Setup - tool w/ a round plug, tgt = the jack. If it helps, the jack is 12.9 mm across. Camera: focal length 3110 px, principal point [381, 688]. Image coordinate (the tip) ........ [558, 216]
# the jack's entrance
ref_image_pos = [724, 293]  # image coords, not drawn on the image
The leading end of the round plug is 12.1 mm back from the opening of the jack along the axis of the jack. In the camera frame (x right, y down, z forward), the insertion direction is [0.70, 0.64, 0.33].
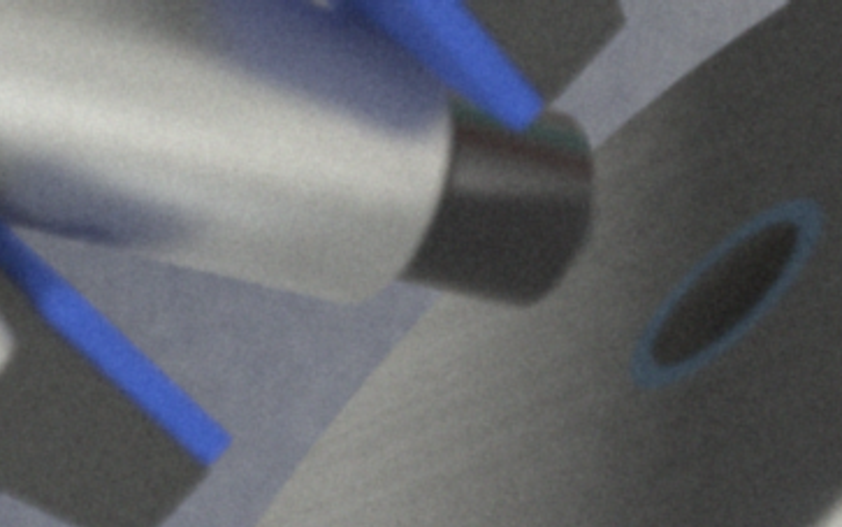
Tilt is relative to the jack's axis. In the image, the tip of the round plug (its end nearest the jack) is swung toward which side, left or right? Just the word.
right
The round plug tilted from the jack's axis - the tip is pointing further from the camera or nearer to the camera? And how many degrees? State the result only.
further, 22°
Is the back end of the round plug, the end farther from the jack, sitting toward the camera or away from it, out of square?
Toward the camera
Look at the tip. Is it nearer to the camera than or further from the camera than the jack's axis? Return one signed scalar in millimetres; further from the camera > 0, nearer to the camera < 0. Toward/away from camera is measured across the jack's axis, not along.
-2
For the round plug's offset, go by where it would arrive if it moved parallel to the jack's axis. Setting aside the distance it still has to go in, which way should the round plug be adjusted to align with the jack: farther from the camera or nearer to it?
Farther
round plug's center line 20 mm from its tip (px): [288, 145]
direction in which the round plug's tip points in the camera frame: [0.84, 0.13, 0.52]
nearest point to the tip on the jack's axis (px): [598, 163]
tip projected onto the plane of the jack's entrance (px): [686, 345]
